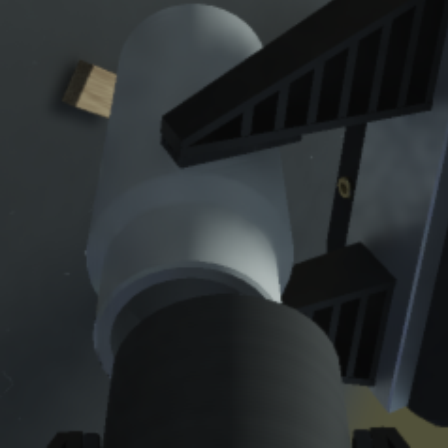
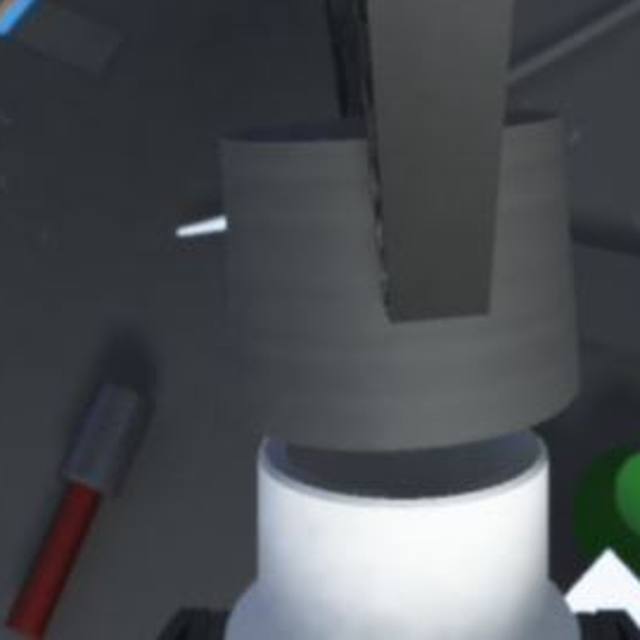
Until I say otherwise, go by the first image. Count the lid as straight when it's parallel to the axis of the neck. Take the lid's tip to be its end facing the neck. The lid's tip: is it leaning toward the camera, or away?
toward
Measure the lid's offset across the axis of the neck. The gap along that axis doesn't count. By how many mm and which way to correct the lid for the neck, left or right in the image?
5 mm left
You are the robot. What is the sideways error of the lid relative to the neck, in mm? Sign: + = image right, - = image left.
+5 mm
